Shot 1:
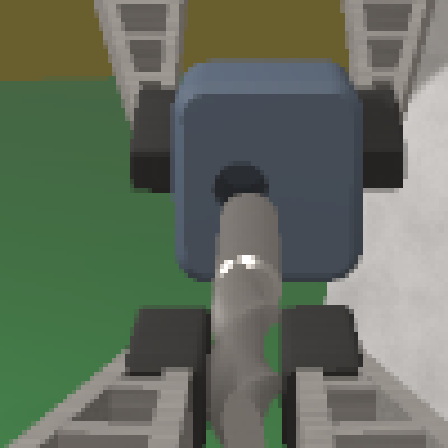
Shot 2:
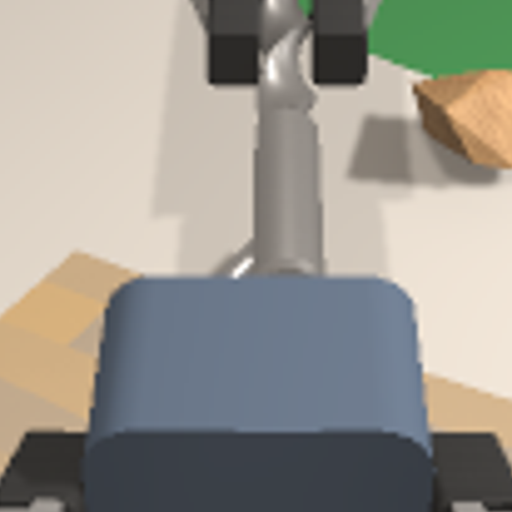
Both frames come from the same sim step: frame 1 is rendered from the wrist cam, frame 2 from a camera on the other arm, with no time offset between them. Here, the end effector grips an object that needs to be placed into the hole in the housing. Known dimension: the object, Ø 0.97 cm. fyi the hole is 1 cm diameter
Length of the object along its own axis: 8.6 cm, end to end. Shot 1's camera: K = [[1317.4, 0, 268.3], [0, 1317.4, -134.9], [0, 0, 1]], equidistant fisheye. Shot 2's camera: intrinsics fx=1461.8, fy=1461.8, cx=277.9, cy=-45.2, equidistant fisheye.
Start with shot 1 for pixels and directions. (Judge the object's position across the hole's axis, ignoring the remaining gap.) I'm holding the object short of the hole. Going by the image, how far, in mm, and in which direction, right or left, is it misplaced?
1.6 mm, right
